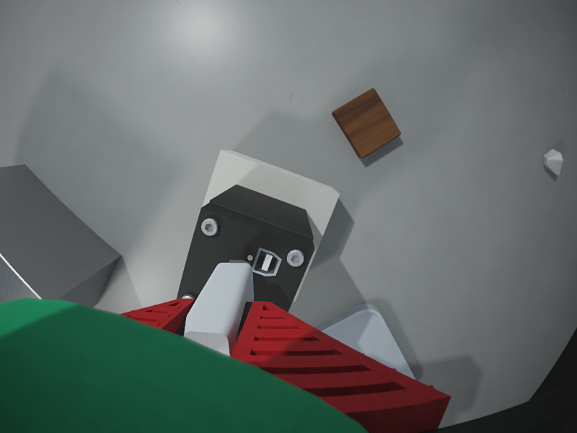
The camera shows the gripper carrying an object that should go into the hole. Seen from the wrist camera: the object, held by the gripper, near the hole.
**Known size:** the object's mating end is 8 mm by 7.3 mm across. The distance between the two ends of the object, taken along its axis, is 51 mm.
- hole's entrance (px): (266, 263)
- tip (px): (240, 269)
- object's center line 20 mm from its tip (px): (231, 293)
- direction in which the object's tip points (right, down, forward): [0.00, -0.21, 0.98]
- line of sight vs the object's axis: 24°
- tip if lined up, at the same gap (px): (266, 267)
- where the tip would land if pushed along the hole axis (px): (242, 265)
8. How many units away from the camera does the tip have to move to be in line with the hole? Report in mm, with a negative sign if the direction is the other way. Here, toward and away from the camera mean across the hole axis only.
-3.9
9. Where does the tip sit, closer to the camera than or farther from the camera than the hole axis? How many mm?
3.9 mm farther
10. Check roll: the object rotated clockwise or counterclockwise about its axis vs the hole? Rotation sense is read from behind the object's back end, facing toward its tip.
counterclockwise
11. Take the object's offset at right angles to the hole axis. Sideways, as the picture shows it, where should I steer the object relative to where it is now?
Further right
